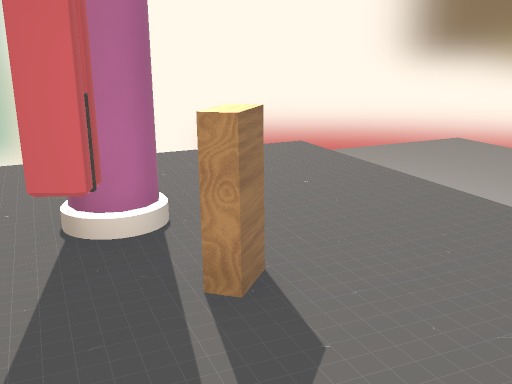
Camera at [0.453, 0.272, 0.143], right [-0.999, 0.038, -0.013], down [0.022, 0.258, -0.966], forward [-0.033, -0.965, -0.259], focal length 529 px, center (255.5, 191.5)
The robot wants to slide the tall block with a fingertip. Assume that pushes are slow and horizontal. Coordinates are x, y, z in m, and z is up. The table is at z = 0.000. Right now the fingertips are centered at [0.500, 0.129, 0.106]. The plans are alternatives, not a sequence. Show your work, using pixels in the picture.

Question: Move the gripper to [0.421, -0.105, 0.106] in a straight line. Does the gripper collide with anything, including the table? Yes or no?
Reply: Path of the gripper's tip: [66, 191] to [281, 103]
Height above the table: 0.106 m to 0.106 m
After 0.149 m, a finger hits the tall block at [238, 117].
Answer: Yes

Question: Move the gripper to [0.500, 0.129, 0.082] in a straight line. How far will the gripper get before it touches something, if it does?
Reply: Path of the gripper's tip: [66, 191] to [75, 273]
Height above the table: 0.106 m to 0.082 m
Nothing is in the way.
Answer: All the way

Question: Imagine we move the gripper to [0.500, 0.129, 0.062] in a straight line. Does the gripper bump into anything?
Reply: Path of the gripper's tip: [66, 191] to [82, 335]
Height above the table: 0.106 m to 0.062 m
Nothing is in the way.
Answer: No
